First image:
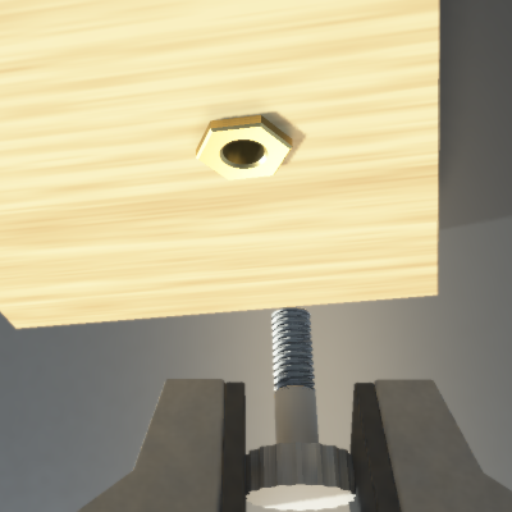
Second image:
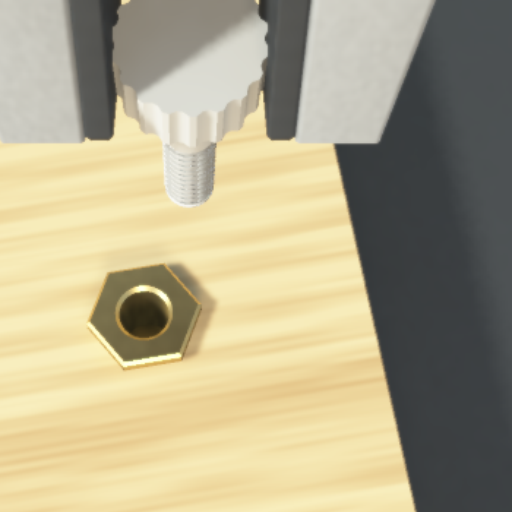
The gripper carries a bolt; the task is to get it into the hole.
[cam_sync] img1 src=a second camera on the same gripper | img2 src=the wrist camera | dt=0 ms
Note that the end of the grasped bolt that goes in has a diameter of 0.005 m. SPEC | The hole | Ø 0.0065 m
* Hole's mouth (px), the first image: (243, 154)
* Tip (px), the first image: (290, 314)
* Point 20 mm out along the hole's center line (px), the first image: (243, 274)
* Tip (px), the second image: (189, 185)
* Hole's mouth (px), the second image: (143, 312)
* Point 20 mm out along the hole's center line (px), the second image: (133, 234)
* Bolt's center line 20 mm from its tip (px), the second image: (189, 42)
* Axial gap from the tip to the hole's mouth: 26 mm
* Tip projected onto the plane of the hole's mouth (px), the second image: (189, 299)
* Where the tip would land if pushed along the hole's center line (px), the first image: (282, 147)
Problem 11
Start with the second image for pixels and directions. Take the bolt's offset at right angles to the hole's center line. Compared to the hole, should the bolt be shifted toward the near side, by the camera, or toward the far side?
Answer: Toward the near side, 1 mm.
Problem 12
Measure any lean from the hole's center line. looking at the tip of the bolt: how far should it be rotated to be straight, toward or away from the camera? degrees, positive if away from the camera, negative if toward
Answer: -2°
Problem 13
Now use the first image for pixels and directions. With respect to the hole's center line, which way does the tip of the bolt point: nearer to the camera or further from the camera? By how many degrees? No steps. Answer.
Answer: Nearer, 2°
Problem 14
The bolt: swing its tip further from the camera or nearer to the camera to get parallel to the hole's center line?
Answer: Further
